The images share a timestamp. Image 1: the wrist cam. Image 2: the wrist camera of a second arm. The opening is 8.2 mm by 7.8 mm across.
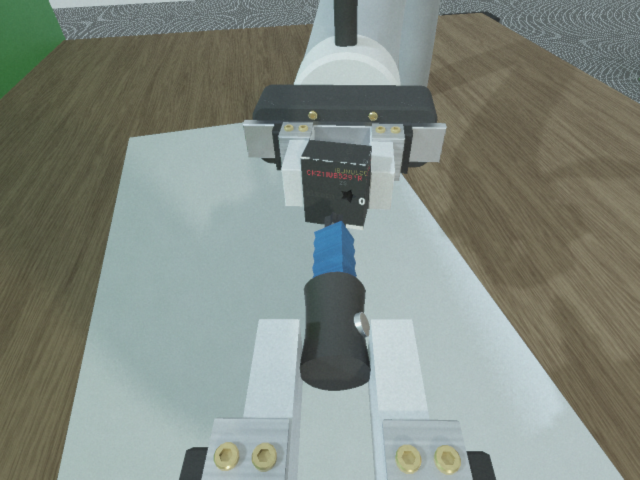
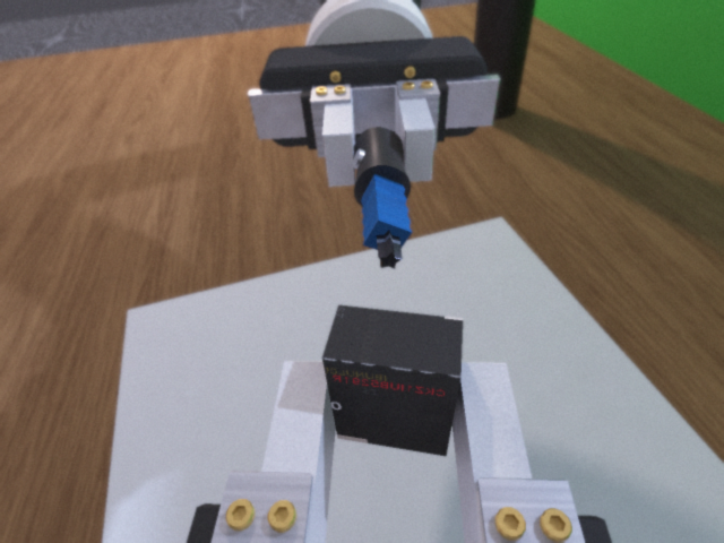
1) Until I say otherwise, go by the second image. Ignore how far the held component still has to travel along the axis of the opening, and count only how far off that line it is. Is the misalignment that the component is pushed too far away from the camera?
No

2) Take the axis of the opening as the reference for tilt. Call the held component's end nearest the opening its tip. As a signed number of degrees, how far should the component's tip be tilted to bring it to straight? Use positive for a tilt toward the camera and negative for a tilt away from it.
-2°

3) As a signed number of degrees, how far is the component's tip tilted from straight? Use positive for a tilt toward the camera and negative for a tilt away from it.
+2°

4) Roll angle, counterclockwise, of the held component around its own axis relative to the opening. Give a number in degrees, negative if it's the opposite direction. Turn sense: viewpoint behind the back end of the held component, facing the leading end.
+28

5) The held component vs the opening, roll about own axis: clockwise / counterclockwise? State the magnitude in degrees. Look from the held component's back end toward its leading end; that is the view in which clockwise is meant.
Counterclockwise, 28 degrees

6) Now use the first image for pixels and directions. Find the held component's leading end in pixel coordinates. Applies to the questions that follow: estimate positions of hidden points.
(334, 217)

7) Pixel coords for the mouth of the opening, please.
(348, 195)

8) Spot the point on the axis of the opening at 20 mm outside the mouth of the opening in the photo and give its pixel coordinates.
(339, 223)

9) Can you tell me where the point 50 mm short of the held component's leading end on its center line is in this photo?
(334, 319)

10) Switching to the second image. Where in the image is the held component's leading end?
(389, 261)

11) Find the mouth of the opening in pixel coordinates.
(372, 352)

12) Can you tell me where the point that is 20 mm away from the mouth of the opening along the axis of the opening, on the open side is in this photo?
(383, 299)

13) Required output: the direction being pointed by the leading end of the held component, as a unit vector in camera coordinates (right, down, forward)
[0.02, 0.69, -0.72]

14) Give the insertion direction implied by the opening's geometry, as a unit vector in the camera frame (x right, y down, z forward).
[-0.19, 0.68, -0.70]

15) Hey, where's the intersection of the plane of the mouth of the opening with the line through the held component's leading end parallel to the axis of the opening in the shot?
(374, 331)

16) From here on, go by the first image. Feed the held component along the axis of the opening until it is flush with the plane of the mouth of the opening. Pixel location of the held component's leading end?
(346, 179)
